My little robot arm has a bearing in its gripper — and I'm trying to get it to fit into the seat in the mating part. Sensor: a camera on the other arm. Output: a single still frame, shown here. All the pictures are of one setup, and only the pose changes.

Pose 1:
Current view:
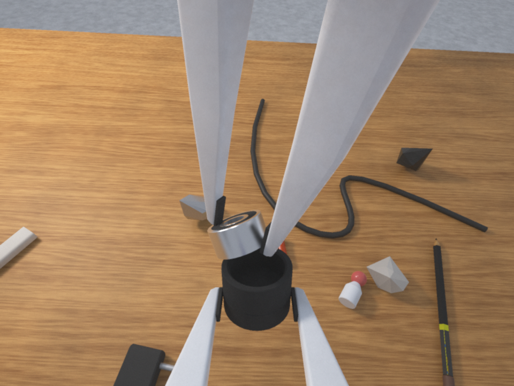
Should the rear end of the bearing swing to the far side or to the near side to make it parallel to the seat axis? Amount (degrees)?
19° to the near side

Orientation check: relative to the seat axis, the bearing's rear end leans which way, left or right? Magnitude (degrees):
19° left

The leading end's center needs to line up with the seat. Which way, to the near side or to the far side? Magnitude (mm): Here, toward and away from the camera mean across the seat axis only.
4 mm to the near side
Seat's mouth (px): (257,264)

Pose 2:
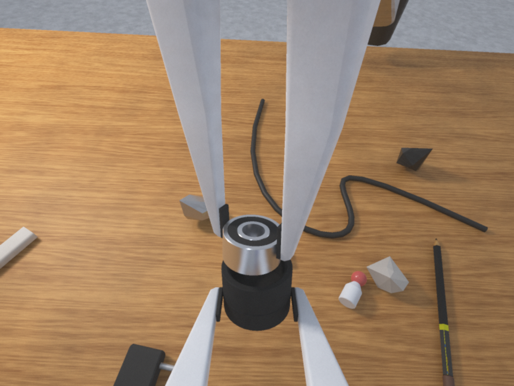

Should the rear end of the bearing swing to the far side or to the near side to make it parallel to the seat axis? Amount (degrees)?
0°

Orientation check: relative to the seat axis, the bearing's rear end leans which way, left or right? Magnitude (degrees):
4° right

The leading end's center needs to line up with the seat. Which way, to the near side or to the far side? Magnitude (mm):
4 mm to the far side
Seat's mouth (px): (257,264)

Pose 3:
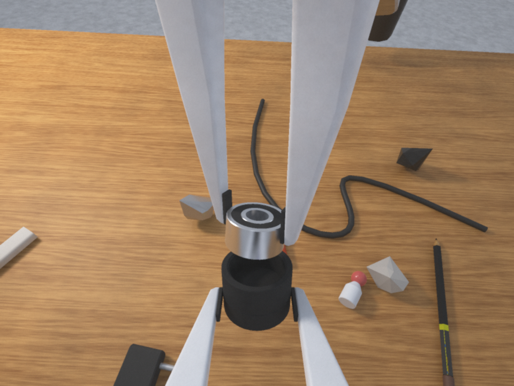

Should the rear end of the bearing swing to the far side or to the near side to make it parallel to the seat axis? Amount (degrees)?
3° to the near side

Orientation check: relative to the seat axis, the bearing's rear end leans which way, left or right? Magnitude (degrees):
5° right

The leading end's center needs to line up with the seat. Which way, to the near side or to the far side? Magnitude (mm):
2 mm to the far side
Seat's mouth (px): (257,264)

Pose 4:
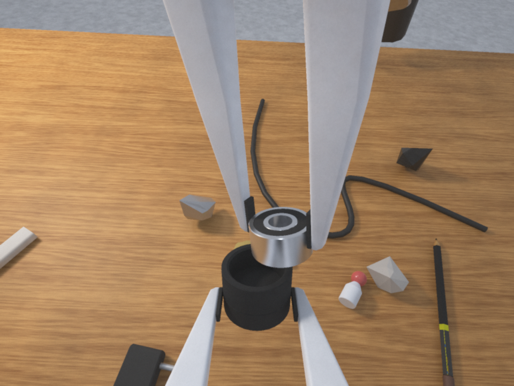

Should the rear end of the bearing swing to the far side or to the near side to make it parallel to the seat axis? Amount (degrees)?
3° to the near side

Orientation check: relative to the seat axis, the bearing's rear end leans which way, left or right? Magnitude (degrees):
5° left

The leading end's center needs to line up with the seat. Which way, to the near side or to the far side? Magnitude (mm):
6 mm to the far side
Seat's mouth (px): (257,264)

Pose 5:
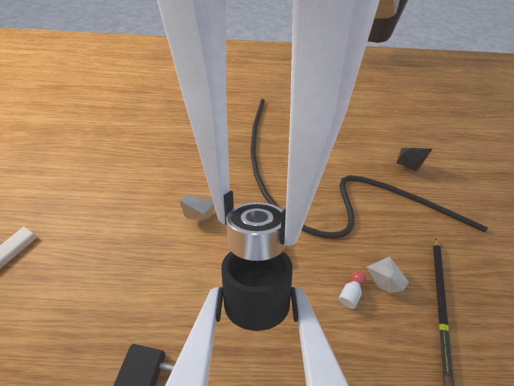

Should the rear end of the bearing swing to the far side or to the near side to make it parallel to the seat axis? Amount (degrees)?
0°

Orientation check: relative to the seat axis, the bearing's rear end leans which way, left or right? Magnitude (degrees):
0°

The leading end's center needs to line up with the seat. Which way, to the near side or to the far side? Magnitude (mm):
0 mm
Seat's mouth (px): (257,264)
